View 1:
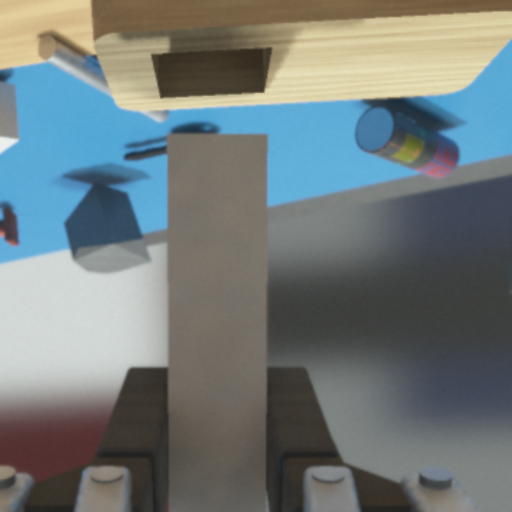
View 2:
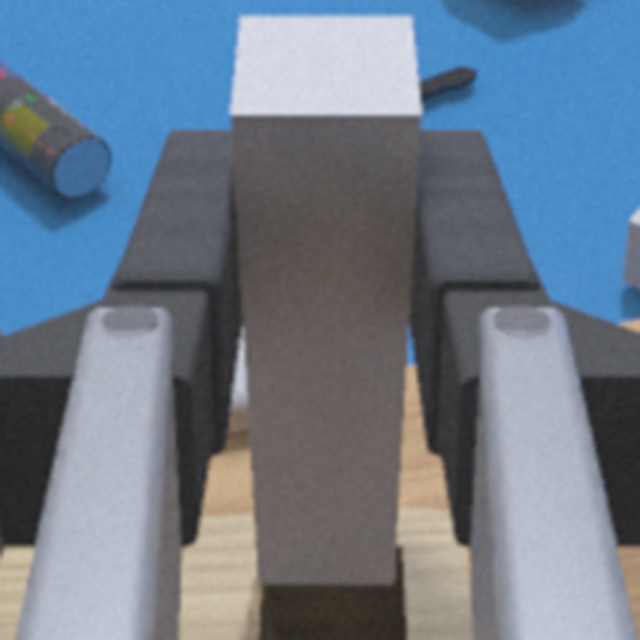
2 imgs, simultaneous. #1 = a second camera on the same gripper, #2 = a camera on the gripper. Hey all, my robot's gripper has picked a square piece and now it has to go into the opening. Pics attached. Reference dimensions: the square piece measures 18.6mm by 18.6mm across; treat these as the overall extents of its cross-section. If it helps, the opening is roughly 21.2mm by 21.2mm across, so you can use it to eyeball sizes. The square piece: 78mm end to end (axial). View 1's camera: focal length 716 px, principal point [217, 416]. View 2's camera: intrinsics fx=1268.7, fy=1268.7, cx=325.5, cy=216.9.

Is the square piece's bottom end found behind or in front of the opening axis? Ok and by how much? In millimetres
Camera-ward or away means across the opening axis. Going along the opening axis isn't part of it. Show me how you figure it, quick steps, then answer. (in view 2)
View 2: tip at [326, 527], opening at [332, 608]
View 1: tip at [217, 148], opening at [212, 74]
Let g be the gap along the axis, d the offset away from view 2's camera, and s the offset to the right in view 2
s ≈ 0.0 mm
In view 2 it looks 11.1 mm out along the axis: 0.55 g + 0.83 d = 11.1
In view 1 it looks 13.1 mm out along the axis: 0.93 g + 0.36 d + 0.02 s = 13.1
Solving: g = 12.0 mm, d = 5.4 mm
So: 5.4 mm behind
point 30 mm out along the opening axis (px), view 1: [220, 236]
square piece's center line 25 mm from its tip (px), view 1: [217, 276]
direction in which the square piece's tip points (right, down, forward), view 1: [0.00, -1.00, -0.08]
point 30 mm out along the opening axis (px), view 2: [321, 475]
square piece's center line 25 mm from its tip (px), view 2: [326, 408]
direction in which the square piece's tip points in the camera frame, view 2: [0.00, 0.77, 0.63]
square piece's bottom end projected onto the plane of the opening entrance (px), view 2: [330, 577]
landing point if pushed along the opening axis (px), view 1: [214, 85]
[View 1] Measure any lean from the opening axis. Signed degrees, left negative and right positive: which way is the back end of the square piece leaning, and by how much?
-3°
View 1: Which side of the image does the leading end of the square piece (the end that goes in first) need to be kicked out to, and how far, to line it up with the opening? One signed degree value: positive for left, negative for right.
3°
